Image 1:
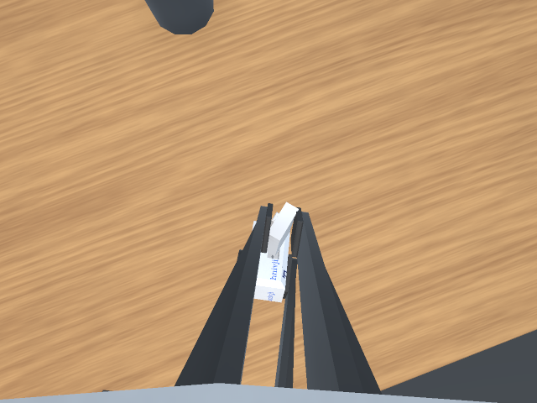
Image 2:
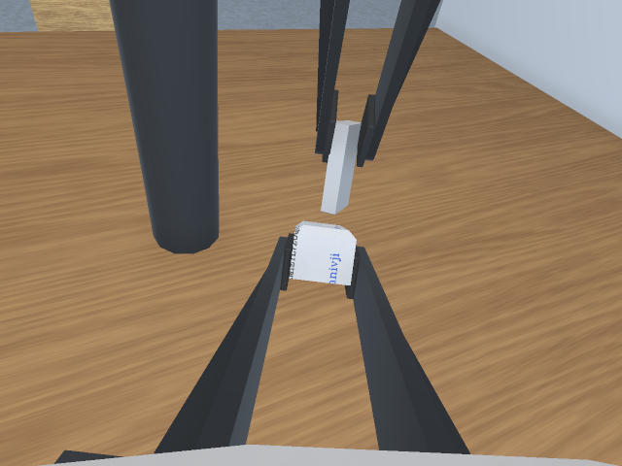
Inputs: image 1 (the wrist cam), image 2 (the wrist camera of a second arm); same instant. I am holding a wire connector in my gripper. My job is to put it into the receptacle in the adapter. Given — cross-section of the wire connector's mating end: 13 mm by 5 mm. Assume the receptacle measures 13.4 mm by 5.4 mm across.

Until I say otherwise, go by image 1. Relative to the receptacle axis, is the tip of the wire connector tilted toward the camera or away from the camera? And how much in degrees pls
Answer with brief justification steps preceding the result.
Tip at (277,241)
20 mm back along its center line: (281,227)
If it were straight, that would be at (282,214)
The difference has a component of 11.9 px toward the camera
At about 2.0 px/mm, that's 11.9 / 2.0 = 6.0 mm
Its back end leans asin(6.0 / 20) = 17° that way, so its tip points away from the camera
Answer: 17 degrees away
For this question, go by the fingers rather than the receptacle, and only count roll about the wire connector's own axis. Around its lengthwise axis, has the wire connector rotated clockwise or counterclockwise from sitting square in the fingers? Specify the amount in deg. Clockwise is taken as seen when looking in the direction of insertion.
23 degrees clockwise
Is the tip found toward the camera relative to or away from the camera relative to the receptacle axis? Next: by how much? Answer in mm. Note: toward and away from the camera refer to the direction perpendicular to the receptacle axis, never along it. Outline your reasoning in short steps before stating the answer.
Image 1: tip at (277,241), receptacle at (274,246)
Image 2: tip at (334,208), receptacle at (329,225)
Let g be the gap along the axis, d the offset away from image 1's camera, and s the offset to the right in image 1
s ≈ 0.9 mm
In image 1 it looks 2.1 mm out along the axis: 0.54 g + 0.84 d = 2.1
In image 2 it looks 5.8 mm out along the axis: 1.0 g + 0.04 d = 5.8
Solving: g = 5.9 mm, d = -1.3 mm
Answer: 1.3 mm toward
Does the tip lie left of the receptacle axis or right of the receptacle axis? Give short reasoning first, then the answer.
Tip at (277,241), receptacle at (274,246)
Gap along the axis ≈ 5.9 mm
Pushed straight in, it lands at (275,248)
Its miss has a component of 2.0 px right
Scale that way ≈ 2.17 px/mm
Offset = 2.0 / 2.17 = 0.9 mm
Answer: right
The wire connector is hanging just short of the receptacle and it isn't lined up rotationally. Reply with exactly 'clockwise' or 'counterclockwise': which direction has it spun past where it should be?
clockwise
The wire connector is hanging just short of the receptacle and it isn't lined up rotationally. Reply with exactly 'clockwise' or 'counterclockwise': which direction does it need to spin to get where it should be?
counterclockwise
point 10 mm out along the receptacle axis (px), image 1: (276,233)
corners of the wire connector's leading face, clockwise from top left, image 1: (279,227), (289,232), (274,256), (265,251)
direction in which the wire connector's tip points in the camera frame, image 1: [-0.05, 0.38, 0.92]
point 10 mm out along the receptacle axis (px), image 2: (333,196)
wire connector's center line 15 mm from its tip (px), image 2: (341,165)
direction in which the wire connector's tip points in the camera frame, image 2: [-0.13, 0.92, 0.36]
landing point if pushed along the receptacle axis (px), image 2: (332,226)
